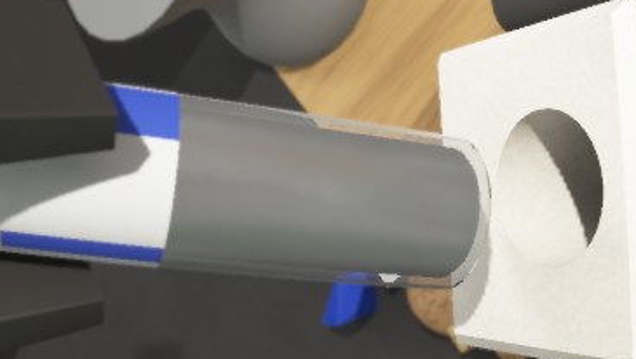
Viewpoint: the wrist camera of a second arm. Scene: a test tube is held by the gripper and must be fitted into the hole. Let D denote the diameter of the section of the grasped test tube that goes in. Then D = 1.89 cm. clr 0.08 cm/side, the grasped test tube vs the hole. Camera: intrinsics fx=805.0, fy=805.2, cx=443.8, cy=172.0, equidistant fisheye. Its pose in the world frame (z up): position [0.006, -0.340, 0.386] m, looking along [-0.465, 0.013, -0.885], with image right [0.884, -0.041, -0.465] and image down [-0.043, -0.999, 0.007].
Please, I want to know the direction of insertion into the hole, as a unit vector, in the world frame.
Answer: [0.47, 0.00, -0.88]
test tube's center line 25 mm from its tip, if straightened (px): (268, 227)
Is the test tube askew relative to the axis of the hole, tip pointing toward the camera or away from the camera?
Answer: toward
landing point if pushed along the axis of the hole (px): (524, 208)
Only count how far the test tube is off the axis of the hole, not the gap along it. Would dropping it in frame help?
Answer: No
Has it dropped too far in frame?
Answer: Yes
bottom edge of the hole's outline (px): (551, 268)
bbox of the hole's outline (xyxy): [496, 108, 603, 267]
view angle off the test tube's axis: 62 degrees
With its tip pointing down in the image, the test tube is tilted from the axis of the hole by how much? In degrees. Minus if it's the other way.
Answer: 9
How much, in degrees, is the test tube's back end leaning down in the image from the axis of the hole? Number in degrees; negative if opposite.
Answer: -9
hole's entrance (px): (546, 188)
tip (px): (456, 214)
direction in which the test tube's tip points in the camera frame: [0.89, 0.12, 0.44]
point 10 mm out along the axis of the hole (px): (484, 192)
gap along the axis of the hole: 11.0 mm
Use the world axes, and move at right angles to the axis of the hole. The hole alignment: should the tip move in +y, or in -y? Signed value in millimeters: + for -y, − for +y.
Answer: -2.6
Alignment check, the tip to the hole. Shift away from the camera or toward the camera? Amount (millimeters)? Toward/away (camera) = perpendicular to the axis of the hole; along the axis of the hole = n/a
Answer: 4.6 mm toward
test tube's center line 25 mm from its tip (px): (259, 191)
